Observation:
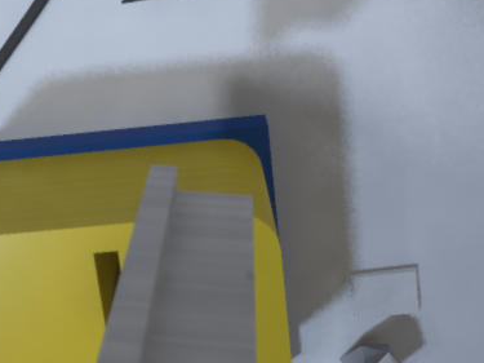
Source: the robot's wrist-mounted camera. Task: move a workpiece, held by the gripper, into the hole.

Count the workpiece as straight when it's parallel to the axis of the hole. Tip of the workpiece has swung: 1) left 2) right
2

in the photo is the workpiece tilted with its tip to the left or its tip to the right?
right

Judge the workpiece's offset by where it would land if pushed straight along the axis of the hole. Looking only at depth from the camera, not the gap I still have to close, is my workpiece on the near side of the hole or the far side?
It's on the near side.

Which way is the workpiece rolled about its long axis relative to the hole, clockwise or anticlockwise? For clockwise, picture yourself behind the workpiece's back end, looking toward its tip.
clockwise

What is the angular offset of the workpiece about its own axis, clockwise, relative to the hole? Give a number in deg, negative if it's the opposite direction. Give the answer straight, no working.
7
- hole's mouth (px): [144, 289]
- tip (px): [201, 213]
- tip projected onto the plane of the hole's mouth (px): [200, 189]
